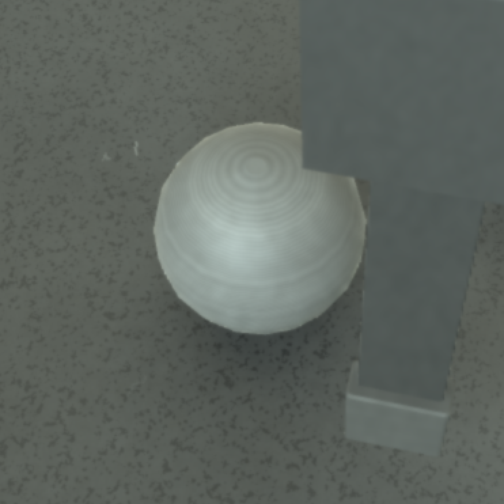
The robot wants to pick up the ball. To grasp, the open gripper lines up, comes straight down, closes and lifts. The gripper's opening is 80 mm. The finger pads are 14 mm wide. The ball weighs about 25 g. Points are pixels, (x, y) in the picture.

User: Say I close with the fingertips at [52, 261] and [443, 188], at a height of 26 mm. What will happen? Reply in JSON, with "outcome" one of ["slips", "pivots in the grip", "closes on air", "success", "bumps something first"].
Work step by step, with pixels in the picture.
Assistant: Way in: clear.
The fingers overlap it by 17 mm from their tips.
Width at the pads: 40 mm
Once gripped, the pads press on it about 10° from head-on.
Weight: about 25 g
Center of mass: [260, 228], 1 mm horizontally from the middle of where it's gripped
The pads can hold that.
Answer: {"outcome": "success"}
